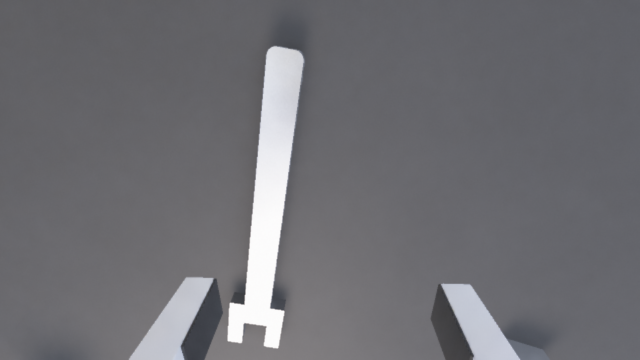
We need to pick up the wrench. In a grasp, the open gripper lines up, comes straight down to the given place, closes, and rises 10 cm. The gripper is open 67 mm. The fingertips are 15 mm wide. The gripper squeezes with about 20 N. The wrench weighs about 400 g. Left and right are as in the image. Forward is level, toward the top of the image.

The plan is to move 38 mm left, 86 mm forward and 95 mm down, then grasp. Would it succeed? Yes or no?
No

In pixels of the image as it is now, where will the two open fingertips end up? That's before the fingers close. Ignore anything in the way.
(184, 12) and (321, 12)

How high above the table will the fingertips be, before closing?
6 mm

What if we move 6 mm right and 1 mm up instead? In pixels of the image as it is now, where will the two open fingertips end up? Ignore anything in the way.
(236, 299) and (453, 305)

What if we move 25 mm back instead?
(230, 347) and (422, 353)

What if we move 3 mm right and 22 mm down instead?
(246, 251) and (422, 255)
